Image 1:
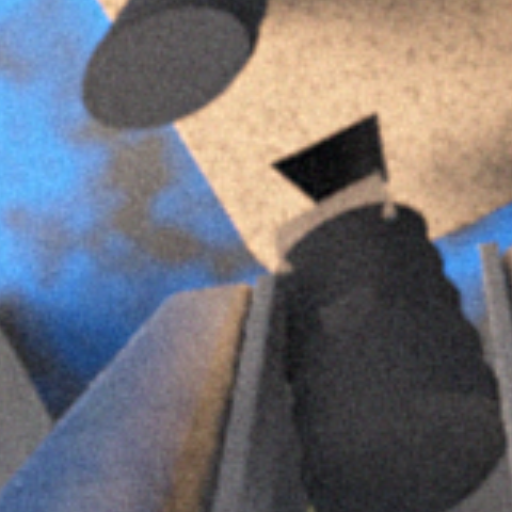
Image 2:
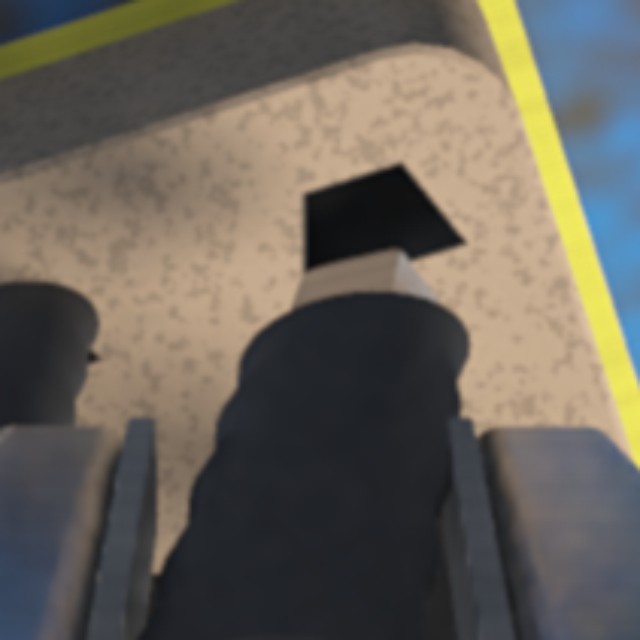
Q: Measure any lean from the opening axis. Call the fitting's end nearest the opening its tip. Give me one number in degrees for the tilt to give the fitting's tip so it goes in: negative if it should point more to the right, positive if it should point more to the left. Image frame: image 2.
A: +9.0°
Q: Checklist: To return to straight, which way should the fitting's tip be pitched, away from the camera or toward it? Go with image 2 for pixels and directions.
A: The tip should be pitched 2.4° away from the camera.
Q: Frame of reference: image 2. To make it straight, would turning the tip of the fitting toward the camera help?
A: No
